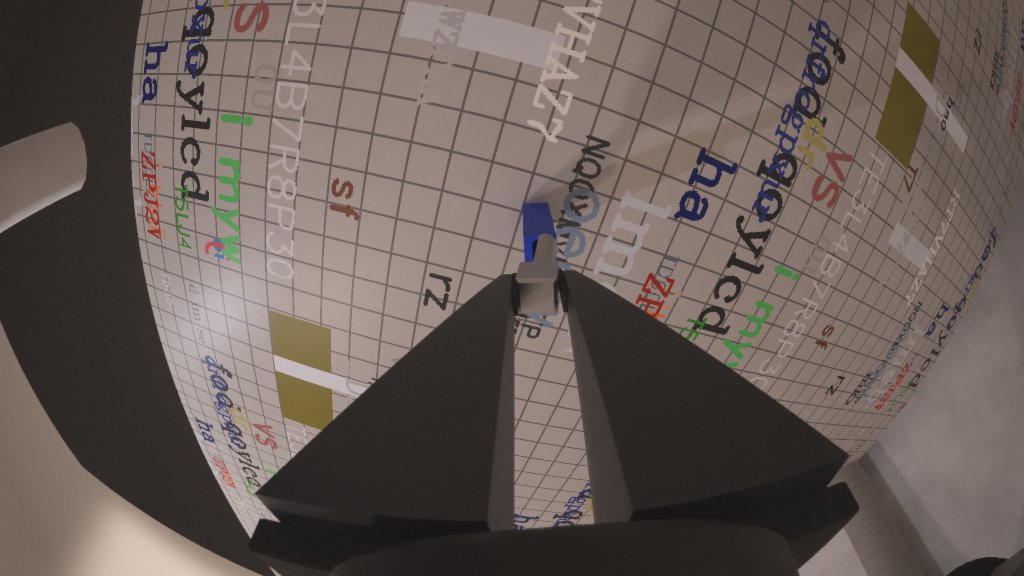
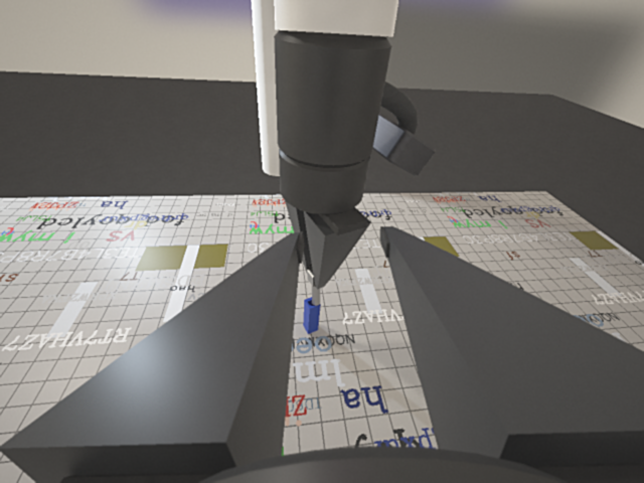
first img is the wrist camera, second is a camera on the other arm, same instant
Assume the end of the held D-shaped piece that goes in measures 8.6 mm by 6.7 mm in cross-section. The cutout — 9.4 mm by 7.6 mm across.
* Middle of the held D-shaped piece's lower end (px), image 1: [545, 243]
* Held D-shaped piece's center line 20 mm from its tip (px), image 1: [542, 266]
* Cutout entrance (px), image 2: [312, 302]

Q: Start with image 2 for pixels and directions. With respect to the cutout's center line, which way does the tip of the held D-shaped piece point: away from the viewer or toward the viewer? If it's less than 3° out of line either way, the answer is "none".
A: Toward
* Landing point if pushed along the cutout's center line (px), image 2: [316, 302]
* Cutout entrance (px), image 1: [540, 251]
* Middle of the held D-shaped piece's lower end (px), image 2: [316, 302]

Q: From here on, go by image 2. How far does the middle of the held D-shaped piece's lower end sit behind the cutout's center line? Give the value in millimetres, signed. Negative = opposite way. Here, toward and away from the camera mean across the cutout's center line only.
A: -0.3
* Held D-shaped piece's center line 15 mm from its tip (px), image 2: [316, 291]
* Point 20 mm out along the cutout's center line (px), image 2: [313, 288]

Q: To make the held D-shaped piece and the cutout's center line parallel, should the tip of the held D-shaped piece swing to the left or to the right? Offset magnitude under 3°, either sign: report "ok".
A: Left
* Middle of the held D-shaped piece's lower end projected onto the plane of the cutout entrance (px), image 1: [545, 243]
